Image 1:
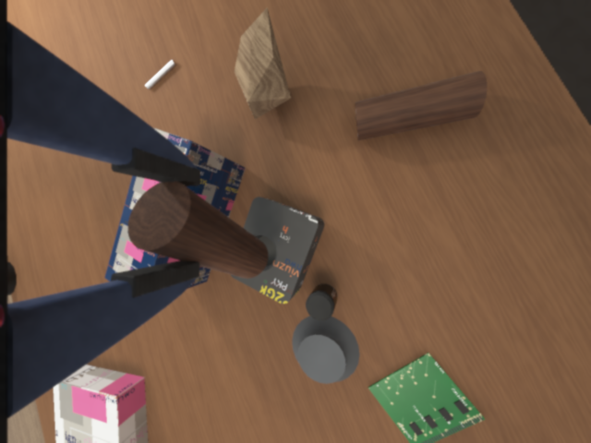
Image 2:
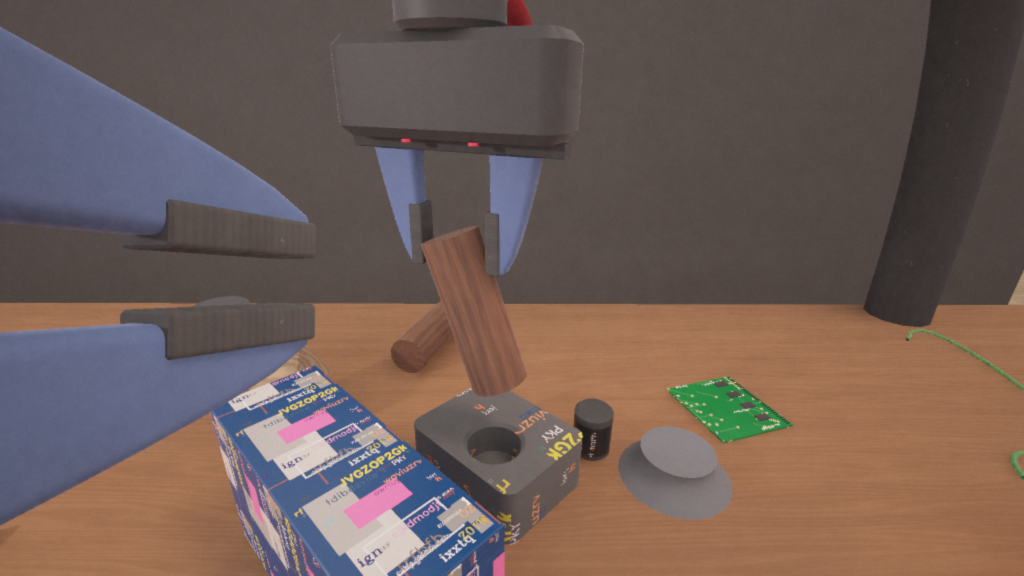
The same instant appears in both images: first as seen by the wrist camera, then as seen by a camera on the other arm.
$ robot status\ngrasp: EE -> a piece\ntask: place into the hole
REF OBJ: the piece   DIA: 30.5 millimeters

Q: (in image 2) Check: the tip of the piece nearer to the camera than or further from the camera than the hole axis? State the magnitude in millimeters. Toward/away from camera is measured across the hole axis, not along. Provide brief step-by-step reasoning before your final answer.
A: Image 2: leading end at (500, 381), hole at (494, 441)
Image 1: leading end at (249, 257), hole at (259, 252)
Let g be the gap along the axis, d the offset away from image 2's camera, and s the offset to the right in image 2
s ≈ 3.0 mm
In image 2 it looks 31.1 mm out along the axis: 0.76 g + 0.65 d = 31.1
In image 1 it looks 8.3 mm out along the axis: 0.45 g - 0.88 d - 0.13 s = 8.3
Solving: g = 34.3 mm, d = 7.7 mm
Answer: 7.7 mm further
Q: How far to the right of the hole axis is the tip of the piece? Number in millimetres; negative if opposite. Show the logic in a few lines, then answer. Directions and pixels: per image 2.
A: Leading end at (500, 381), hole at (494, 441)
Gap along the axis ≈ 34.4 mm
Pushed straight in, it lands at (499, 432)
Its miss has a component of 5.4 px to the right
Scale that way ≈ 1.77 px/mm
Offset = 5.4 / 1.77 = 3.1 mm
Answer: 3.1
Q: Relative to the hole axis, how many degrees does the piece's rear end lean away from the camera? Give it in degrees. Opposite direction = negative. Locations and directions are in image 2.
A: 10
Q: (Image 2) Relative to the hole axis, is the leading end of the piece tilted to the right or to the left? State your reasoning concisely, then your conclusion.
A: Leading end at (500, 381)
50 mm back along its center line: (470, 296)
If it were straight, that would be at (500, 297)
The difference has a component of 30.0 px to the left
At about 1.96 px/mm, that's 30.0 / 1.96 = 15.3 mm
Its rear end leans asin(15.3 / 50) = 18° that way, so its leading end points to the right
Answer: right
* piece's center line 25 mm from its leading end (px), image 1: (232, 249)
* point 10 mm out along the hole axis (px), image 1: (254, 253)
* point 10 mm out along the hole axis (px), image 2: (494, 427)
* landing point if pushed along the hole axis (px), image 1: (268, 252)
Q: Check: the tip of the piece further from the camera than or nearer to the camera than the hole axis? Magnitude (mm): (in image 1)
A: 8.1 mm nearer
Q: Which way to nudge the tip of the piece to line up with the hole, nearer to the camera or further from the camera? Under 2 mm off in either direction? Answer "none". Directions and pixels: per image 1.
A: further
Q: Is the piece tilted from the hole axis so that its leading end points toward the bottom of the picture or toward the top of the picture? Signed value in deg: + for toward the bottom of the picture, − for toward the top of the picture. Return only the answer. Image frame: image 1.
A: 19
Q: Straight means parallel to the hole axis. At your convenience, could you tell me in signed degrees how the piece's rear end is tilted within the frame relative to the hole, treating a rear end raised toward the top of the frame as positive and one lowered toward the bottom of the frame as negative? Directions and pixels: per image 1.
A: +19°
